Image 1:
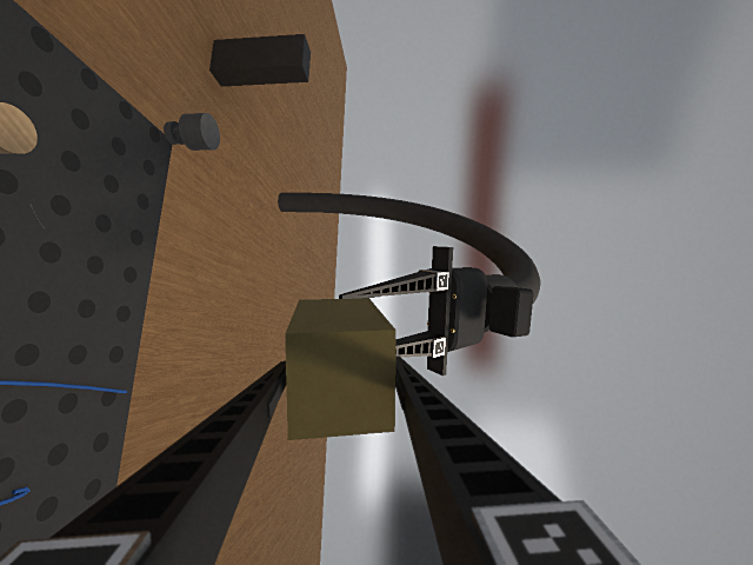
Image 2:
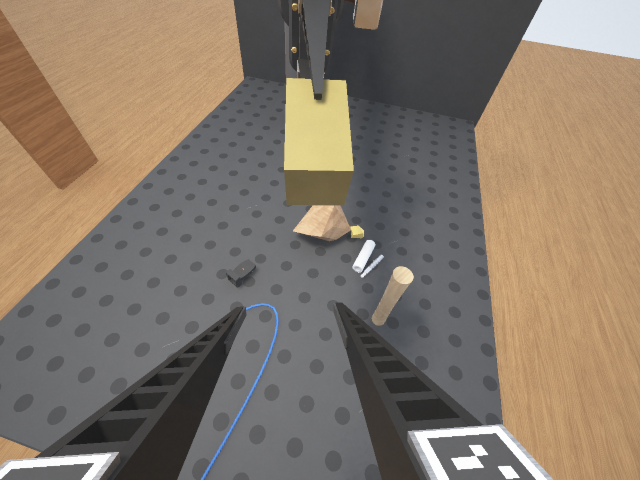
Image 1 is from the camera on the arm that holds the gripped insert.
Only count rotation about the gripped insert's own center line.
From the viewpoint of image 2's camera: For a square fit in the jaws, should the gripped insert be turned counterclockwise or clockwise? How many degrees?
1.5° clockwise

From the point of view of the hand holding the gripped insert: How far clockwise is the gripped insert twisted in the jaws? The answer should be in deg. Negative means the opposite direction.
1.5
